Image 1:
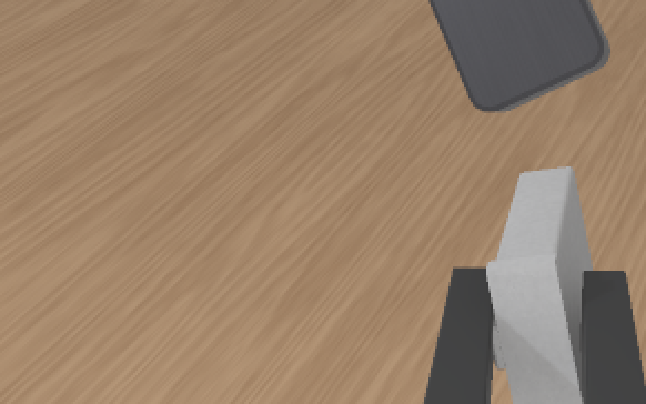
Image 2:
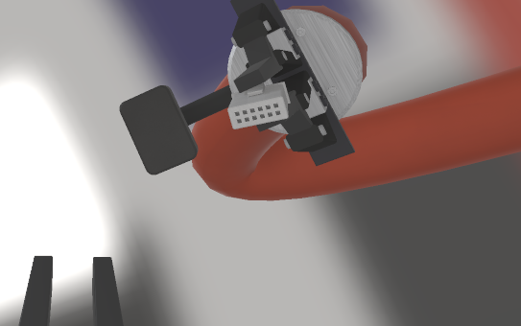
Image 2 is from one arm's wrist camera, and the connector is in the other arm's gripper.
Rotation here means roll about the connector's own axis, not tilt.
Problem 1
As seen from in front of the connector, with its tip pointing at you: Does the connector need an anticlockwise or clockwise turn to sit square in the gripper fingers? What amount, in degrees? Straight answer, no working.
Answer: 11.8° anticlockwise

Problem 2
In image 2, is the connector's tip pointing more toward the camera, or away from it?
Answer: Toward

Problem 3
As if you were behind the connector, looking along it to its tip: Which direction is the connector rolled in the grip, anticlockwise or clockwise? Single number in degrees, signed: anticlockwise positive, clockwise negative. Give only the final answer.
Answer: 11.8

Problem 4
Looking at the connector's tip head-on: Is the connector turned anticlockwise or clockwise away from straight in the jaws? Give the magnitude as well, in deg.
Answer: 11.8° clockwise

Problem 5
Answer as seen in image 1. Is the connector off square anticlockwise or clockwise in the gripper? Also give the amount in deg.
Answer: 11.8° anticlockwise
